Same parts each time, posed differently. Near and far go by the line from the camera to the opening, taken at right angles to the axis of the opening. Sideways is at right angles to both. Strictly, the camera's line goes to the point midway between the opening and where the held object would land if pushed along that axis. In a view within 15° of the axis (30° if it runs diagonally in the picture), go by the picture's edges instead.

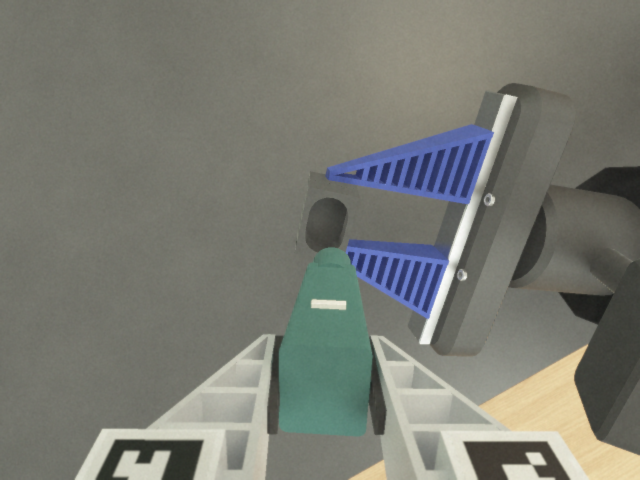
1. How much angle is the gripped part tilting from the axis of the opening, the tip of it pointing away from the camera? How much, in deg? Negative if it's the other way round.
1

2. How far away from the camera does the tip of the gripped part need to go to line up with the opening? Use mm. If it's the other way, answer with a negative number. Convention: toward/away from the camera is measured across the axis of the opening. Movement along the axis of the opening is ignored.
-4.8

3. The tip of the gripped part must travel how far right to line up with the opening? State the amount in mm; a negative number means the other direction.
-1.1
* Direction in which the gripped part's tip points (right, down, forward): [0.05, -0.36, 0.93]

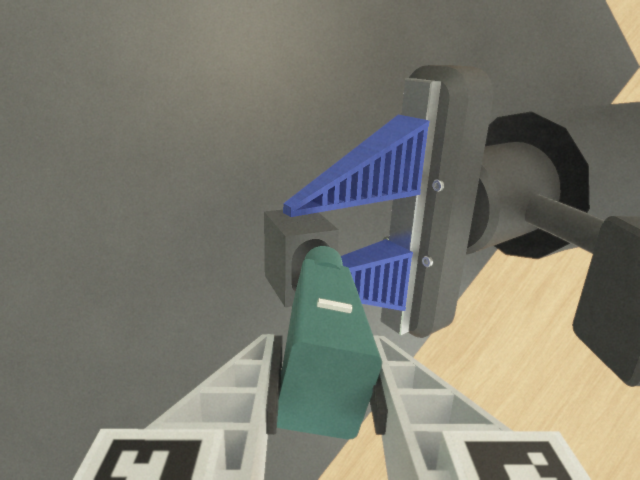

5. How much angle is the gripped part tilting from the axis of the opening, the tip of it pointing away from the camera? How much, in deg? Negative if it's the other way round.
14

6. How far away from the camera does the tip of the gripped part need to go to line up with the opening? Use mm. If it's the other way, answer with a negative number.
5.1
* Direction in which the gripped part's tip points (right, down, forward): [-0.02, -0.37, 0.93]

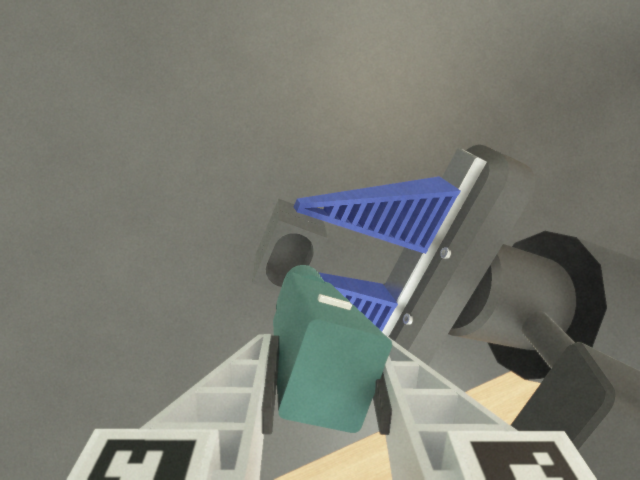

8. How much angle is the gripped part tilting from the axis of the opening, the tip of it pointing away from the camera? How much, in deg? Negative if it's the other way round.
11

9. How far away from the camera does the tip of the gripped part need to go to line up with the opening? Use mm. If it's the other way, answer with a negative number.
0.1

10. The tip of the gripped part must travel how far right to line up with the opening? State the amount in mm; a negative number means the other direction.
-2.0
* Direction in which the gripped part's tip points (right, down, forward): [-0.18, -0.20, 0.96]

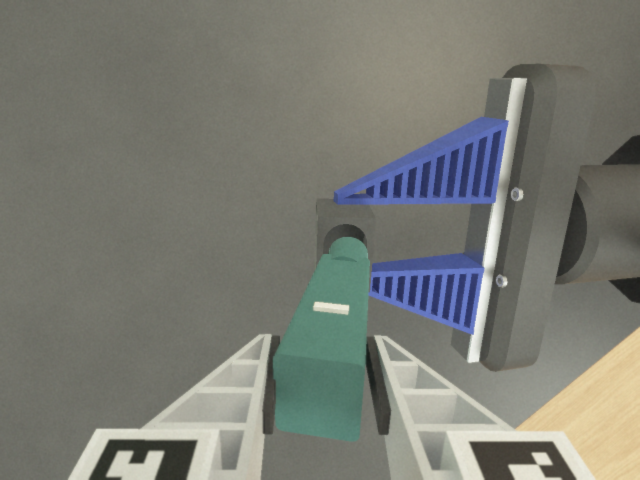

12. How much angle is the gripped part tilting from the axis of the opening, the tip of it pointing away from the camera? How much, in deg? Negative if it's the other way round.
-6

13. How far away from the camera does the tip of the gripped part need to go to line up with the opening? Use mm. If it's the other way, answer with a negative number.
2.0

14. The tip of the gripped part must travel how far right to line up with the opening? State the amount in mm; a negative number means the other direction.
-0.5
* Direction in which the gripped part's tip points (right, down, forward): [0.17, -0.46, 0.87]
